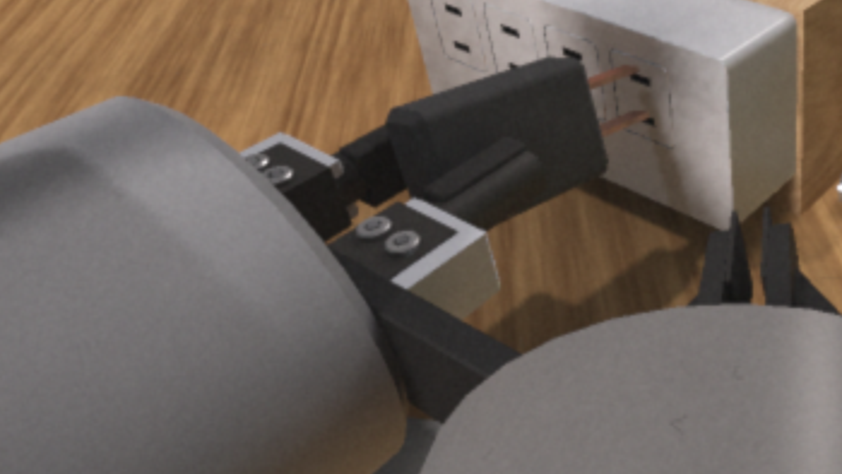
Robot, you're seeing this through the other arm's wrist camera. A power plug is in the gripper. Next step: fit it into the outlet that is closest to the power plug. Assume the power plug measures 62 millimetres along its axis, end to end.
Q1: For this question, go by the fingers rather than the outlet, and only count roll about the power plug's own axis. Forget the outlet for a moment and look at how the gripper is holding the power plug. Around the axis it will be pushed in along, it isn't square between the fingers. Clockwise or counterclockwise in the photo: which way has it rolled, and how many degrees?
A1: counterclockwise, 16 degrees
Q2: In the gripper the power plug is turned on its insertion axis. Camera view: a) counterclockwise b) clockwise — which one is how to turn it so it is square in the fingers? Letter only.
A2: b
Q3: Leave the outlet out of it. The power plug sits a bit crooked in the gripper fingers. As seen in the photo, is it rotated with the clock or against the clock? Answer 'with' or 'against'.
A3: against
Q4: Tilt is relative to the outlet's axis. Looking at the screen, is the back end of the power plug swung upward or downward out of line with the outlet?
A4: upward
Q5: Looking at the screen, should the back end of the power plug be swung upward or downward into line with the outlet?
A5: downward
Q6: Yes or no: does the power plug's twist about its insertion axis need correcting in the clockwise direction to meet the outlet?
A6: Yes
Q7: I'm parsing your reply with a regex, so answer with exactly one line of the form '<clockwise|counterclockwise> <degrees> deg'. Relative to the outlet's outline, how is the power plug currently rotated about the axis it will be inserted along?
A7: counterclockwise 17 deg
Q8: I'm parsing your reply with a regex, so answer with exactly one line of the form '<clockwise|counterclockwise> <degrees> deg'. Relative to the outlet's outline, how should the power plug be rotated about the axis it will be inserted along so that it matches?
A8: clockwise 17 deg
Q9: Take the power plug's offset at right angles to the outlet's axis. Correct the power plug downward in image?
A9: Yes
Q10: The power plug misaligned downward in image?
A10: No
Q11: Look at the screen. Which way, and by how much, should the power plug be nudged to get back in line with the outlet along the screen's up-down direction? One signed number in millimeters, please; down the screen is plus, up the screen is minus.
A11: +2.6 mm
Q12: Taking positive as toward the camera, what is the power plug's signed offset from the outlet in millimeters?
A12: +4.4 mm
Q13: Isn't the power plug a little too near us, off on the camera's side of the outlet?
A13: Yes
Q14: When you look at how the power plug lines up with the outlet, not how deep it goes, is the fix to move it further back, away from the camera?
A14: Yes
